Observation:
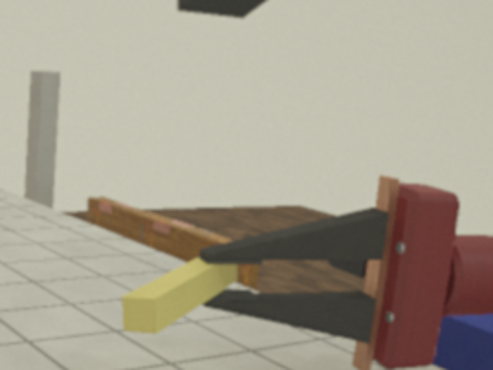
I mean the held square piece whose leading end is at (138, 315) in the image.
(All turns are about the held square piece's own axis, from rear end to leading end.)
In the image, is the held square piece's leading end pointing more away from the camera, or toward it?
toward

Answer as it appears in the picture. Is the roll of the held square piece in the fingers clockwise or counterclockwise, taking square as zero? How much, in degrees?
counterclockwise, 7°

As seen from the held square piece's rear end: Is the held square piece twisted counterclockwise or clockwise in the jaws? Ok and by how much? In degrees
clockwise, 7°

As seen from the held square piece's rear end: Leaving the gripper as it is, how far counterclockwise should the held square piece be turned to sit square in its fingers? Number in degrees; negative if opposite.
7

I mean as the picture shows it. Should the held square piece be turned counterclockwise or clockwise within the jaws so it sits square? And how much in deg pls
clockwise, 7°
